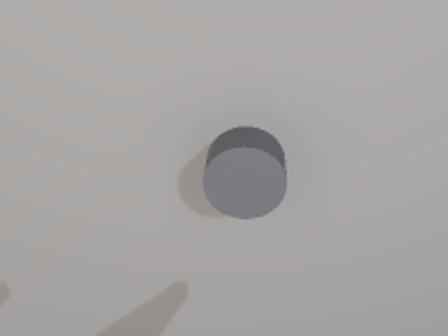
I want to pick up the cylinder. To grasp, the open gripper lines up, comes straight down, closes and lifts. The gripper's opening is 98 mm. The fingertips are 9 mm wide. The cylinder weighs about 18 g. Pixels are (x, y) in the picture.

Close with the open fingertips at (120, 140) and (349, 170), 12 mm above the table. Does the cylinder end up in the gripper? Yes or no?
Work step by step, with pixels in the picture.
Way in: clear.
The fingers overlap it by 8 mm from their tips.
Width at the pads: 32 mm
Once gripped, the pads press on it about 25° from head-on.
Weight: about 18 g
Center of mass: (245, 172), 10 mm horizontally from the middle of where it's gripped
The pads can hold that.
Answer: Yes
